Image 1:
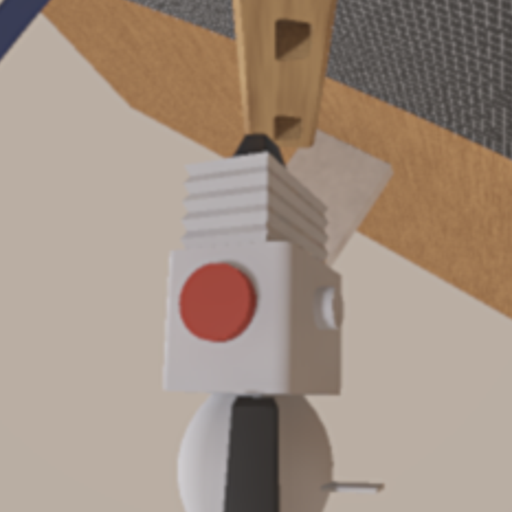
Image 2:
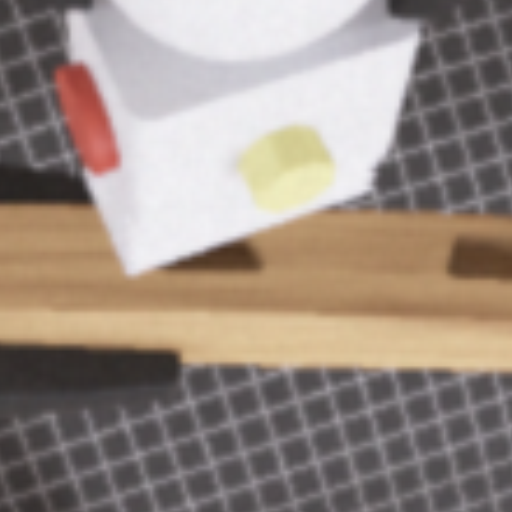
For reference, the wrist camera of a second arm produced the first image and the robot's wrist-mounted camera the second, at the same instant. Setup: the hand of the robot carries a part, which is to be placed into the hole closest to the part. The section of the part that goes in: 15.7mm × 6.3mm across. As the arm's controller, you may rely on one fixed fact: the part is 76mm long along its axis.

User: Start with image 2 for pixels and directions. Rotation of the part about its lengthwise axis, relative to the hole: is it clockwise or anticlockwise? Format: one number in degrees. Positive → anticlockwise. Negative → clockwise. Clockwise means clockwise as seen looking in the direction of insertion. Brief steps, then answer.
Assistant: Across its tip, its midline runs from (191, 226) to (258, 202)
Matched to the hole, that would run from (188, 213) to (261, 215)
So it's rolled about 23° anticlockwise
Final answer: 23
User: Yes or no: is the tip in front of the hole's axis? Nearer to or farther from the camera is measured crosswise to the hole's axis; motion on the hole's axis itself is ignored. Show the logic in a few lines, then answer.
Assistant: Image 2: tip at (224, 214), hole at (207, 248)
Image 1: tip at (263, 142), hole at (293, 41)
Let g be the gap along the axis, d the offset away from image 2's camera, and s the offset to the right in image 2
s ≈ 2.2 mm
In image 2 it looks 4.6 mm out along the axis: 0.45 g + 0.89 d - 0.01 s = 4.6
In image 1 it looks 19.6 mm out along the axis: 0.85 g + 0.05 d + 0.53 s = 19.6
Solving: g = 22.0 mm, d = -5.9 mm
Final answer: yes
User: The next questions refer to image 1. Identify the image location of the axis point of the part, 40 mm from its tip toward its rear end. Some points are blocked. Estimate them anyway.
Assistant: (259, 348)
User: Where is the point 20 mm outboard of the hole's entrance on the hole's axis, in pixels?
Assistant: (294, 128)
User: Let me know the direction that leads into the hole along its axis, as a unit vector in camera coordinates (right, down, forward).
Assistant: [0.03, -0.95, 0.30]
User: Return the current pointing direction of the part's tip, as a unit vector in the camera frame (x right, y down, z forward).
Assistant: [0.03, -0.95, 0.30]
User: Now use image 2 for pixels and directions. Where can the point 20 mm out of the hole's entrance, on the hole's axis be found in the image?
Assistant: (210, 182)
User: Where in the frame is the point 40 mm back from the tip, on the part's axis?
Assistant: (237, 39)
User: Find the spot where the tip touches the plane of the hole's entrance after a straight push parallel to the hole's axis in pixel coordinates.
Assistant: (219, 285)
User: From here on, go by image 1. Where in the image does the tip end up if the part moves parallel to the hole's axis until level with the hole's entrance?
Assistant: (264, 45)
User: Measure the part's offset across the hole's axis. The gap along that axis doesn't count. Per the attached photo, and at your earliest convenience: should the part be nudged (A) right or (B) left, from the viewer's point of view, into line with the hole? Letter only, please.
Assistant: A
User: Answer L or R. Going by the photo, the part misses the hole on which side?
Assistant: L
